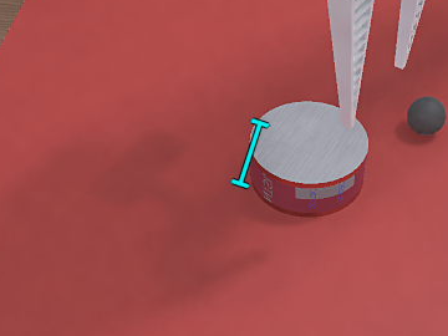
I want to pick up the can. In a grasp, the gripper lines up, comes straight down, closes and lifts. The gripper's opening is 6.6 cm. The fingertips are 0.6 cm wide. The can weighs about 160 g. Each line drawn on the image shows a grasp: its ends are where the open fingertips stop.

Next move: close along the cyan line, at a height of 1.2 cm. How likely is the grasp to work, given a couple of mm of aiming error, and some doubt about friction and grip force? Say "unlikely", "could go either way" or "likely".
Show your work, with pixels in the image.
Open fingertips: [240, 183] and [260, 123]
Way in: clear.
The fingers overlap it by 2.3 cm from their tips.
They meet a corner or a slope.
That's too steep for friction to hold.
Answer: unlikely
